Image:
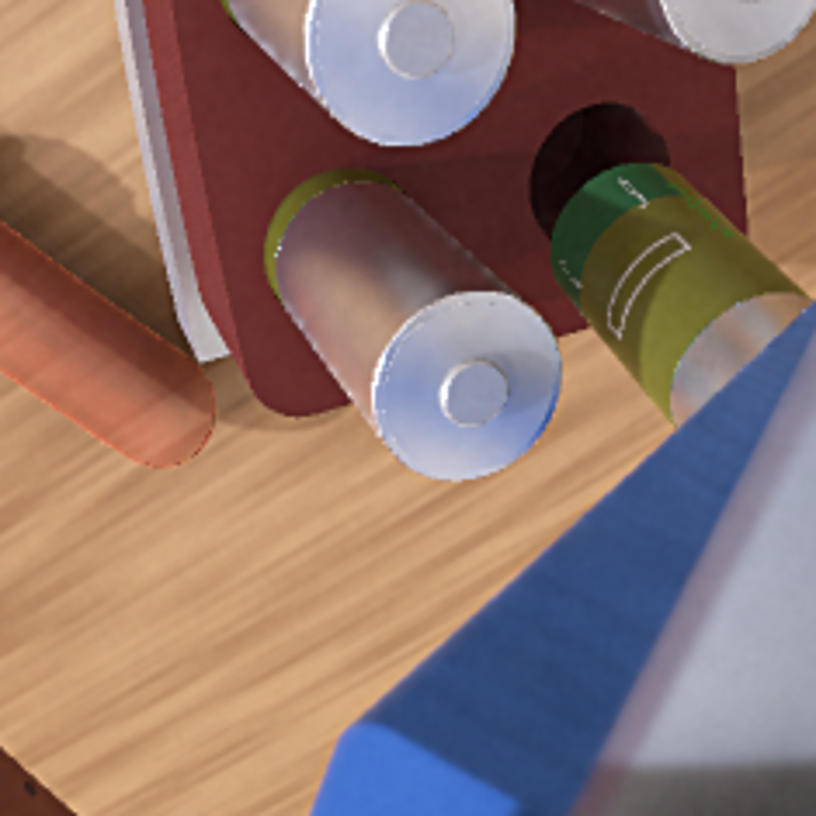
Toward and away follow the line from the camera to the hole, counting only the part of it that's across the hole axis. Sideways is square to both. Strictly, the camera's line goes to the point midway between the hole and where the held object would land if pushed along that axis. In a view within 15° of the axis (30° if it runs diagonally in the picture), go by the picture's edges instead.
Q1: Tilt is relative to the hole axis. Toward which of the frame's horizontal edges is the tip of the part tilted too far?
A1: Toward the top edge

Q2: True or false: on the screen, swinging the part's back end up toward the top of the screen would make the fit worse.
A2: False

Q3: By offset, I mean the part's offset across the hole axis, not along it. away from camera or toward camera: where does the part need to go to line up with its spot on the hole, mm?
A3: away from camera, 2.0 mm

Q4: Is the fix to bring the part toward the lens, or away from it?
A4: Away from the lens, 2.0 mm.

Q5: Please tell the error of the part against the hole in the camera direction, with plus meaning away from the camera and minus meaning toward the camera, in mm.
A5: -2.0 mm

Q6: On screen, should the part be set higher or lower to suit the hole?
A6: higher

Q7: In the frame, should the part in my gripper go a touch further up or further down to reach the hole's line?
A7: up

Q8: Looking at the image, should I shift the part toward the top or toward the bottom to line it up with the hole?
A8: Shift it toward the top of the image.
